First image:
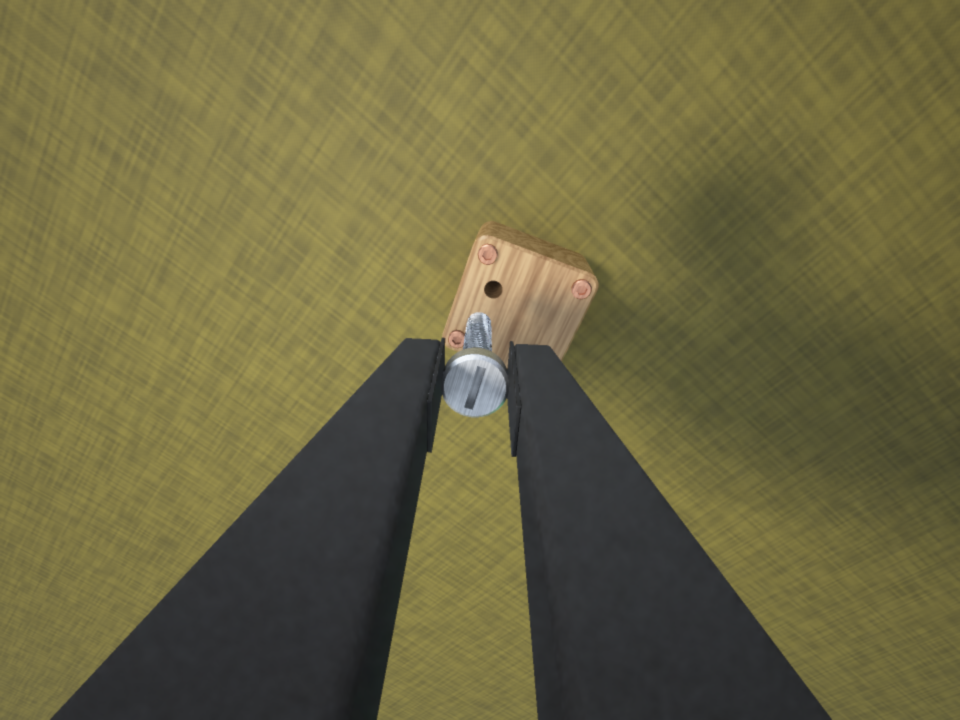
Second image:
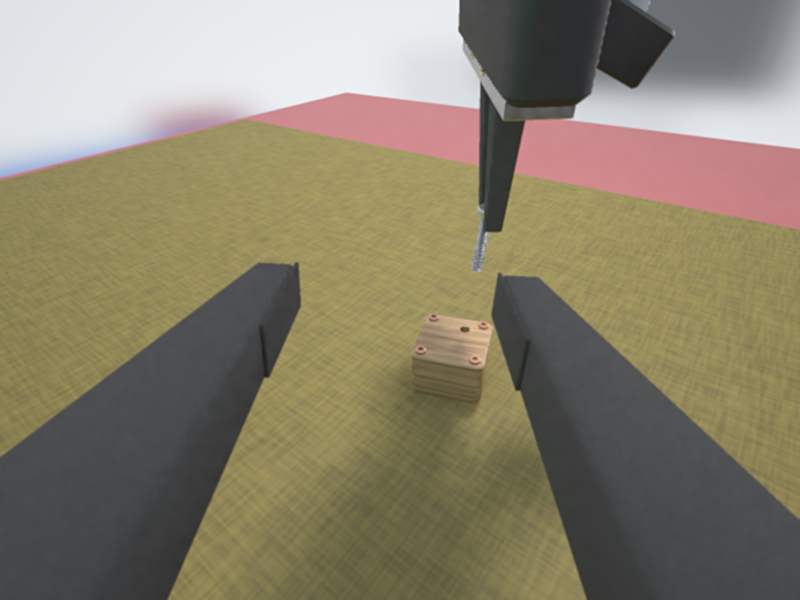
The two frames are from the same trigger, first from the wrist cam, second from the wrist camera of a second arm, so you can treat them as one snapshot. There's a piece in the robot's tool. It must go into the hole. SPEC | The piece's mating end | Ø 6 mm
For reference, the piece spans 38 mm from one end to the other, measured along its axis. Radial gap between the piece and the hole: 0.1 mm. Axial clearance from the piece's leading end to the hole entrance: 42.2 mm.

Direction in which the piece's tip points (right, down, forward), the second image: [-0.07, 0.79, 0.60]
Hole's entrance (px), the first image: [493, 289]
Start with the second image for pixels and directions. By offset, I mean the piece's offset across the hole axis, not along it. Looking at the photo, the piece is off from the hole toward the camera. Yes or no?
No
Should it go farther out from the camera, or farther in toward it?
Farther in toward the camera, 2.4 mm.
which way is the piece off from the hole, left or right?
right
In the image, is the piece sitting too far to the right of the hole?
Yes
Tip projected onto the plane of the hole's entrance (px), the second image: [471, 327]
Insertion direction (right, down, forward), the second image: [0.03, 0.83, 0.56]
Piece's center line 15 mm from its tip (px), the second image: [480, 246]
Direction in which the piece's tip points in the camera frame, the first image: [0.02, -0.36, 0.93]
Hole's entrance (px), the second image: [464, 329]
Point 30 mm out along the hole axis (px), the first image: [487, 322]
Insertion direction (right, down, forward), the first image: [0.08, -0.45, 0.89]
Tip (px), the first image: [479, 323]
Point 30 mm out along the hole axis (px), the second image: [467, 288]
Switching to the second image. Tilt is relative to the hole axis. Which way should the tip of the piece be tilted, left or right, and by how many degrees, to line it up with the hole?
Right, 6 degrees
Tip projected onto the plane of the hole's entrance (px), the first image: [489, 276]
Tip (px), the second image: [476, 269]
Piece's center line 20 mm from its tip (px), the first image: [477, 350]
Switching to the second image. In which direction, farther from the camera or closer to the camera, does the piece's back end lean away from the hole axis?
Closer
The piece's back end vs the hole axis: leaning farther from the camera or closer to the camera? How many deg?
2 degrees closer
